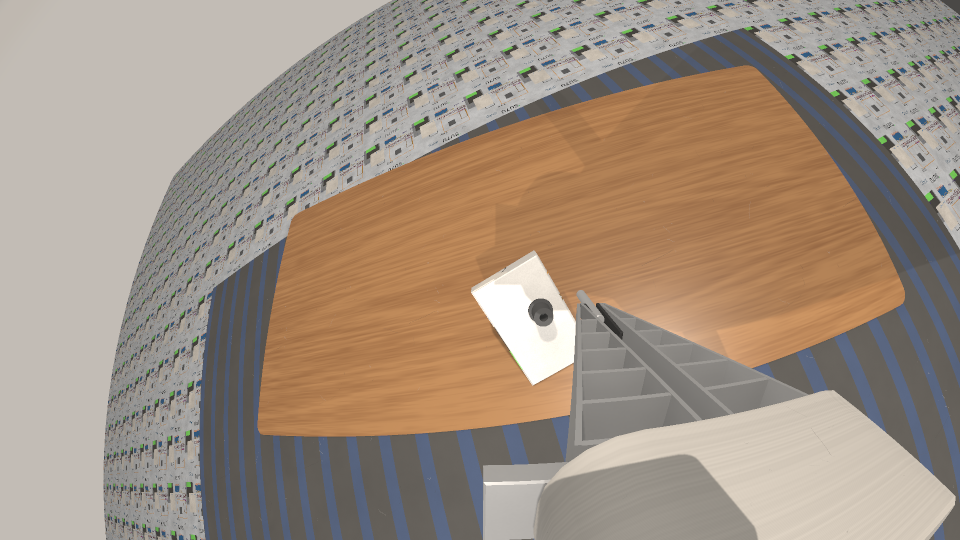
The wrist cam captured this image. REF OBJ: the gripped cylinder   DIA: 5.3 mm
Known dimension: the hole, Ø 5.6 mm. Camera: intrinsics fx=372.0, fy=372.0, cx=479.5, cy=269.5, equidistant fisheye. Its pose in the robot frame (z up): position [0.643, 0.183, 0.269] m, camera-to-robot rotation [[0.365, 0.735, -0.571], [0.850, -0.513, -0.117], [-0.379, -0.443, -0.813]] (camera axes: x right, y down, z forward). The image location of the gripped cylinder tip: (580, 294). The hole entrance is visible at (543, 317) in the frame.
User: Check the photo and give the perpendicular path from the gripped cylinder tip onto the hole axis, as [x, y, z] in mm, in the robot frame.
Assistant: [5.1, -26.8, -5.2]
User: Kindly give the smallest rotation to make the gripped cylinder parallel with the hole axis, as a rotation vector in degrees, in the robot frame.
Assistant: [-2, 1, 2]
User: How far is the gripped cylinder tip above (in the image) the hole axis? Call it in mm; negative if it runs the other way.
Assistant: 20
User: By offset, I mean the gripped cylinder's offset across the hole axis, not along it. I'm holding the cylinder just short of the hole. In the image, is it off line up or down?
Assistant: up
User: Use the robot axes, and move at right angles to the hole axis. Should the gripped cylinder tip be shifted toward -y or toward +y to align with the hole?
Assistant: -y
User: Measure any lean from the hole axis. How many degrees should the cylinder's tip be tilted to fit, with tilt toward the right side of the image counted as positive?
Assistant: -3°
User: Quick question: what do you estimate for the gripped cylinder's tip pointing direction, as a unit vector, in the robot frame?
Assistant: [-0.70, 0.04, -0.71]
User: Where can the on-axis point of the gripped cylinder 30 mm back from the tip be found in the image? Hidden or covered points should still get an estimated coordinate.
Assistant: (592, 310)
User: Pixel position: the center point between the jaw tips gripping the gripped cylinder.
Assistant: (590, 308)
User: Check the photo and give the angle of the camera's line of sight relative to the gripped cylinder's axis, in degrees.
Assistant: 21°
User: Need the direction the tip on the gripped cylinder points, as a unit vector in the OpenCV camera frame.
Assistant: [0.05, -0.22, 0.97]
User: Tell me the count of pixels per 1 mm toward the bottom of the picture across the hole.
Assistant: 1.5
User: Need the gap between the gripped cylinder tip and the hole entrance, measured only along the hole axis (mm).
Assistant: 16 mm
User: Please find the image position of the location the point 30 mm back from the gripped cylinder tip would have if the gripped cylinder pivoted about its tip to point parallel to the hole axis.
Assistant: (595, 310)
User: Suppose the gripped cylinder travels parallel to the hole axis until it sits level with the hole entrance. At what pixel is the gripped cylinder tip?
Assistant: (574, 287)
